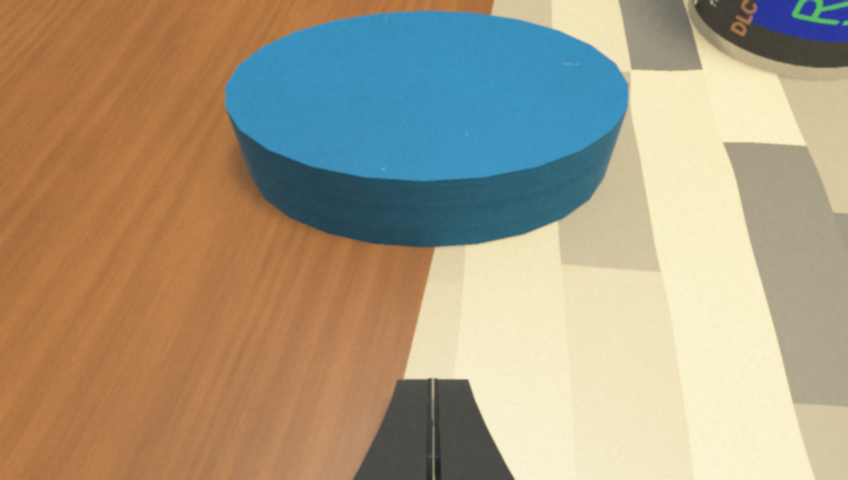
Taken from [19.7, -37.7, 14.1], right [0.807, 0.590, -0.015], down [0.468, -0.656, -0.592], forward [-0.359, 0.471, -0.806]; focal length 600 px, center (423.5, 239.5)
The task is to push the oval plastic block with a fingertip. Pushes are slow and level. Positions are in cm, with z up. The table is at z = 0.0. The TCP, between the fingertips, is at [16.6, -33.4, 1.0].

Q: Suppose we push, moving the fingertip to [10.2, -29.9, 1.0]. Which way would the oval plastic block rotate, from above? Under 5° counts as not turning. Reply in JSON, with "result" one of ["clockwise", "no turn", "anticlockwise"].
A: {"result": "clockwise"}
